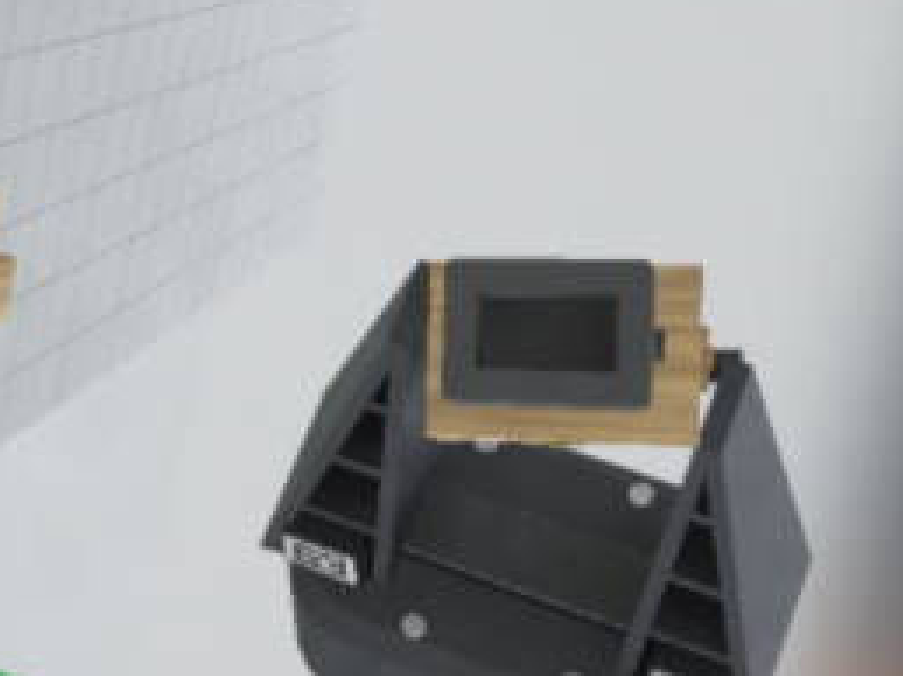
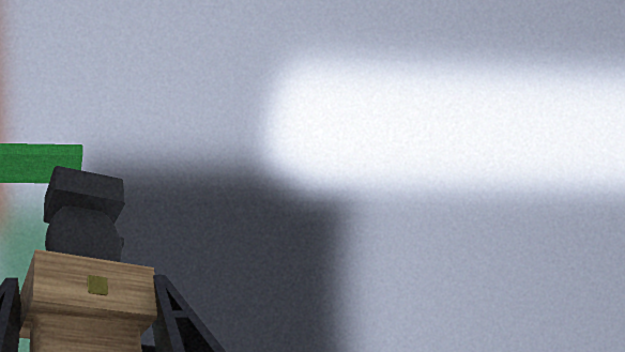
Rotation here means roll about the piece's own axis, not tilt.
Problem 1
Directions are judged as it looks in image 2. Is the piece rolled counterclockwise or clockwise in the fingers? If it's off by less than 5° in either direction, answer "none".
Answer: Clockwise
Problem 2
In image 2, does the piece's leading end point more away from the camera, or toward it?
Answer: Away
